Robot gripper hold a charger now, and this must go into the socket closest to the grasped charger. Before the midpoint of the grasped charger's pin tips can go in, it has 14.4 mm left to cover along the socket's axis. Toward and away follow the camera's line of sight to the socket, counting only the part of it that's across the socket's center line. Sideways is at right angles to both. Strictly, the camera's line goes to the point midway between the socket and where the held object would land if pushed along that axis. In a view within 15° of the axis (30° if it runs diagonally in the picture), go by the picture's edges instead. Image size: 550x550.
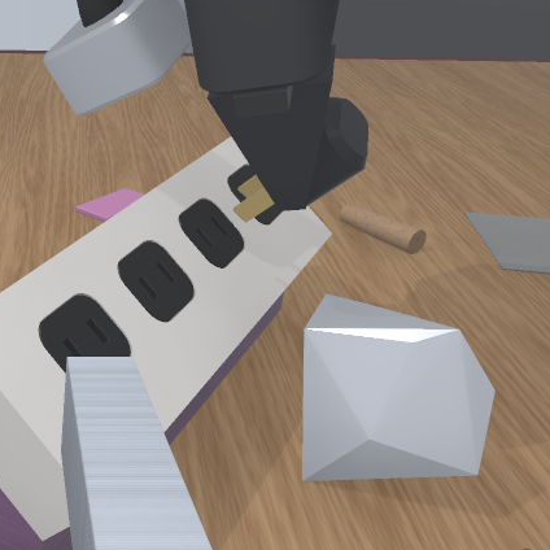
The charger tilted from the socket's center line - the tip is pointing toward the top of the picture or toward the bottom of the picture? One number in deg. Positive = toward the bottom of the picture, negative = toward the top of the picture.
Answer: -4
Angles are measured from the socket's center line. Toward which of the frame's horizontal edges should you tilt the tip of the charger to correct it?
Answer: Toward the bottom edge
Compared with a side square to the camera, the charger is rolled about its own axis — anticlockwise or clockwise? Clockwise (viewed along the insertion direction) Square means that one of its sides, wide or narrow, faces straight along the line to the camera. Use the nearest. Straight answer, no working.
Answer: anticlockwise
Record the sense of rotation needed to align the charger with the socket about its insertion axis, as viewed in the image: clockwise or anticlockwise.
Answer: clockwise
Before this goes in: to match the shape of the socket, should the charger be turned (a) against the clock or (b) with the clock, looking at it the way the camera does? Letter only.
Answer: b
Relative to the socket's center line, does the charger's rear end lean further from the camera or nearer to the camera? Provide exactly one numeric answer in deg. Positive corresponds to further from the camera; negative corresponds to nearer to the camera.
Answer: 1
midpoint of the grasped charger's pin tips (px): [241, 205]
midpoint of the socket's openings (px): [212, 231]
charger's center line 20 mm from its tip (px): [289, 171]
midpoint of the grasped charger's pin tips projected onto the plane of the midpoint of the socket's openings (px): [211, 229]
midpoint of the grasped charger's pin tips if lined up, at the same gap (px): [243, 207]
